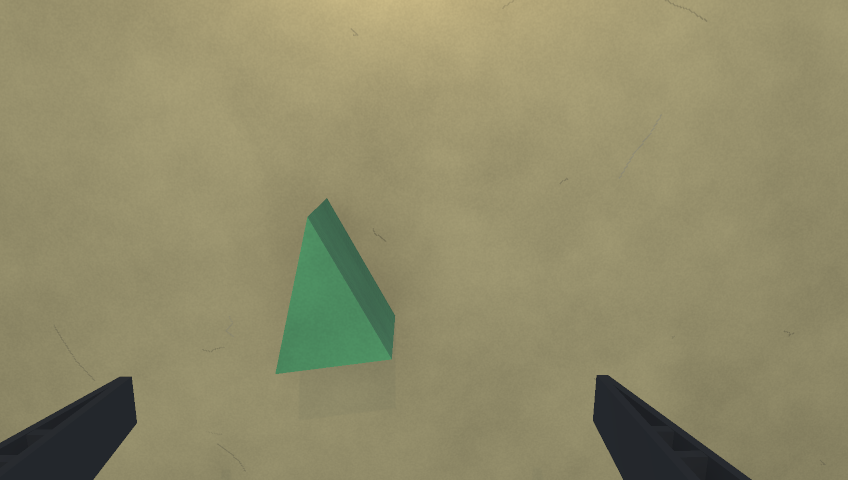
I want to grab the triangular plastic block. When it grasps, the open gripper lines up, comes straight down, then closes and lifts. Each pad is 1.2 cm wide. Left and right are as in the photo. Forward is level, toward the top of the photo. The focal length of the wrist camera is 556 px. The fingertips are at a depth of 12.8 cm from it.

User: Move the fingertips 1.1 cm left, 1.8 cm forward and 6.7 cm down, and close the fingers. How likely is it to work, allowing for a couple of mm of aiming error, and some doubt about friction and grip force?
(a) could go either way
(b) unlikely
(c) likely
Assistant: c

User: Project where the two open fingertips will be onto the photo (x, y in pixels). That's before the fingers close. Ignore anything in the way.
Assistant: [190, 253] and [502, 253]
